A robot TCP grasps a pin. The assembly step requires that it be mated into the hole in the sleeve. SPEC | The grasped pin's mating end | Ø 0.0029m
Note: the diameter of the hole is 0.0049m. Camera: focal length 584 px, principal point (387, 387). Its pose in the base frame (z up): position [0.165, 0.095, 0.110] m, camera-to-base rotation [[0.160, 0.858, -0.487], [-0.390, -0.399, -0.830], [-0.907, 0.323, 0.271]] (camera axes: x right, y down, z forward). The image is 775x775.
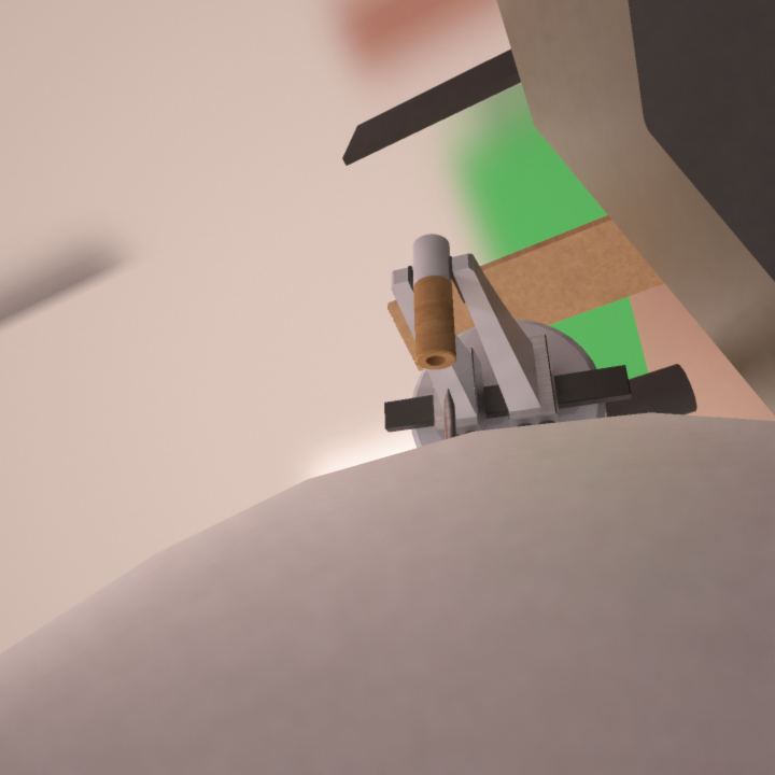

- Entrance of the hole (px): (435, 361)
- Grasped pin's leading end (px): (447, 388)
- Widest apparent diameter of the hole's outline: 20 px
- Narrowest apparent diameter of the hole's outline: 9 px
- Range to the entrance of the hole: 14.3 cm
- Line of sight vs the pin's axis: 68.0 degrees
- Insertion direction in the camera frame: [0.00, -0.90, 0.43]
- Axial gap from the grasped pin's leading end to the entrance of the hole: 6 mm
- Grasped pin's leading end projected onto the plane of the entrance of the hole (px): (446, 366)
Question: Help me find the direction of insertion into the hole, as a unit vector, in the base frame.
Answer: [-0.99, 0.00, -0.17]
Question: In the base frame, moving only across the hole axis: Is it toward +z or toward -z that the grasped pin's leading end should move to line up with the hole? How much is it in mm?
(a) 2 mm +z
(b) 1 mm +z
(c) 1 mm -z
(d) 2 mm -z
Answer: a
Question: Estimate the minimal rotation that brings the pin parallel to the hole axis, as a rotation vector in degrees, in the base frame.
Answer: [-1, 1, 3]
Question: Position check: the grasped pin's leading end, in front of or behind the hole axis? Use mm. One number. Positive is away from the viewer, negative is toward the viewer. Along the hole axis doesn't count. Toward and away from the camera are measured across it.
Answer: 3
